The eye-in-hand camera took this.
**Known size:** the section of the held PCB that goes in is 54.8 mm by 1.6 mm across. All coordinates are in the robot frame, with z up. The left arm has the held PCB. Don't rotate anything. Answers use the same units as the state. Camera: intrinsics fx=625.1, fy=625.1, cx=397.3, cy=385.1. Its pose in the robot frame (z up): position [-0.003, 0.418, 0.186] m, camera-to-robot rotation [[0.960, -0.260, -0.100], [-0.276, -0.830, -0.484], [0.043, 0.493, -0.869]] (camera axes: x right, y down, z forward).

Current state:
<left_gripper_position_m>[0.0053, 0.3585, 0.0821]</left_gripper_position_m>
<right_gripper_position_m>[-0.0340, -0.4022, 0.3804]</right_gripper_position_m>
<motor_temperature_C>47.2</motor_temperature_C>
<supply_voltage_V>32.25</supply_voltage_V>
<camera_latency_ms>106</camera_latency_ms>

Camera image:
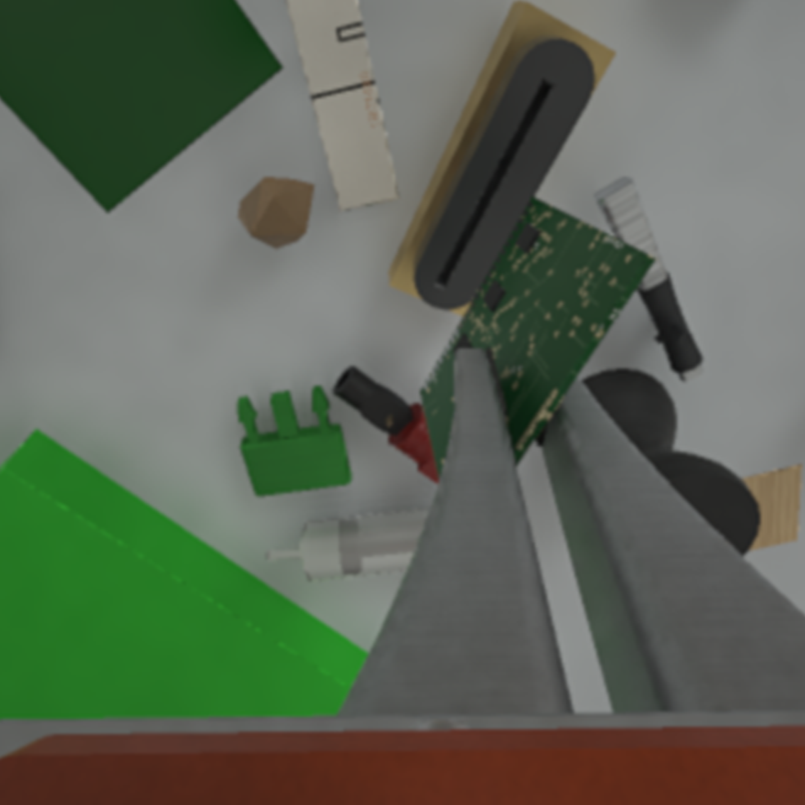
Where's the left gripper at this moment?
[0.0053, 0.3585, 0.0821]
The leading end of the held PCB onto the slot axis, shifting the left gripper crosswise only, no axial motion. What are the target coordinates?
[0.0153, 0.3762, 0.0835]
